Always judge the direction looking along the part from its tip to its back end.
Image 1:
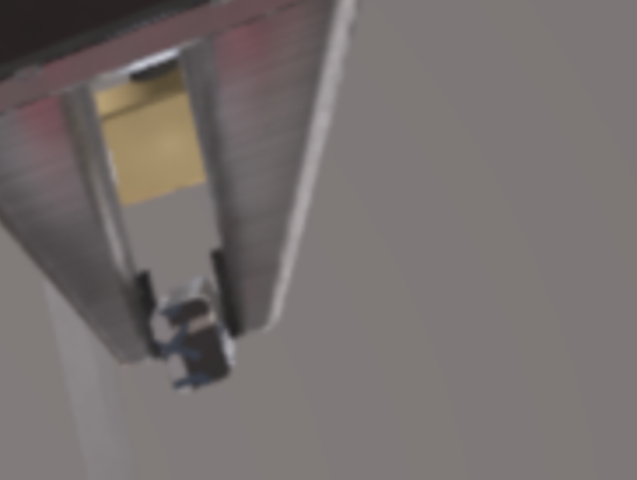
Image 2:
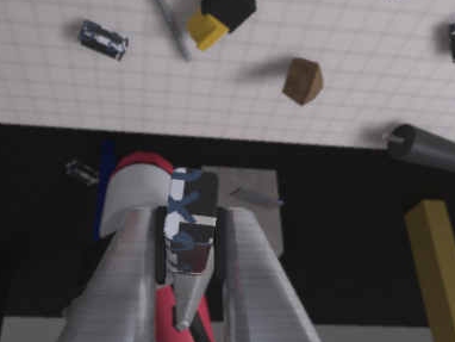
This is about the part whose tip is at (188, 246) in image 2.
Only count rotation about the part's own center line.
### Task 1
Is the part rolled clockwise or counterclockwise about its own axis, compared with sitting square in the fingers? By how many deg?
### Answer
6.2 degrees counterclockwise
